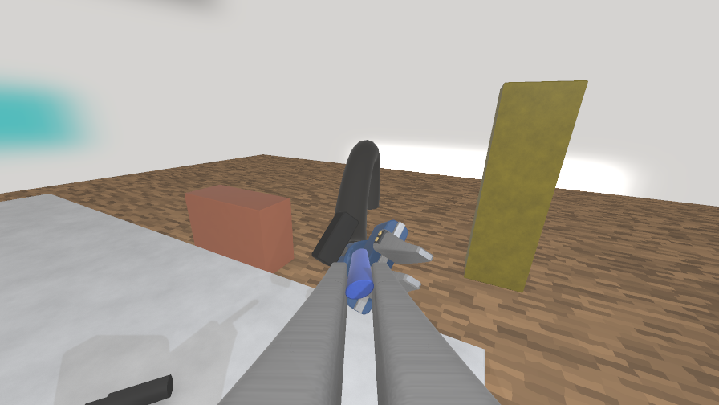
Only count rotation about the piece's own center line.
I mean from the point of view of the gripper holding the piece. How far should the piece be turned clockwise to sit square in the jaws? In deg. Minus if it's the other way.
20
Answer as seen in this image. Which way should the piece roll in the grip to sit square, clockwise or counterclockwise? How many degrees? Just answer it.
20° clockwise
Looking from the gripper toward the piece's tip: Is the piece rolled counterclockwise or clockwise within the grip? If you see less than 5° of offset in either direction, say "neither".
counterclockwise
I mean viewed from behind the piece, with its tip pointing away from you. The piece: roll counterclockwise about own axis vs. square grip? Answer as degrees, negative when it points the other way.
20
